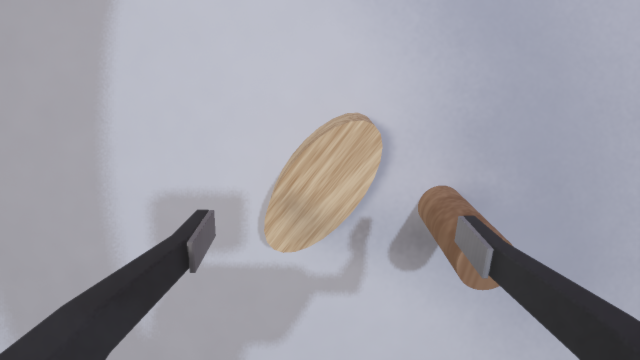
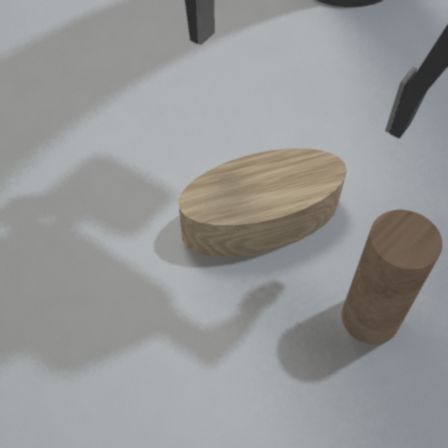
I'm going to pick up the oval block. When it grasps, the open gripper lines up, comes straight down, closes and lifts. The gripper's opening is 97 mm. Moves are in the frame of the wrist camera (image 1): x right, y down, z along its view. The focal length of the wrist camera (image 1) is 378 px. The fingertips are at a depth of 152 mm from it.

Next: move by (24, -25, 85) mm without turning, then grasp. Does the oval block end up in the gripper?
No.

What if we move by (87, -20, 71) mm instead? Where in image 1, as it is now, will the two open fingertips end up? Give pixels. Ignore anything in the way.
(396, 174) and (559, 178)

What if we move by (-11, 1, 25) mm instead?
(206, 219) and (414, 224)

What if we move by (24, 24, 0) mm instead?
(274, 283) and (514, 288)

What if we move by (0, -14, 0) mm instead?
(215, 187) and (455, 193)
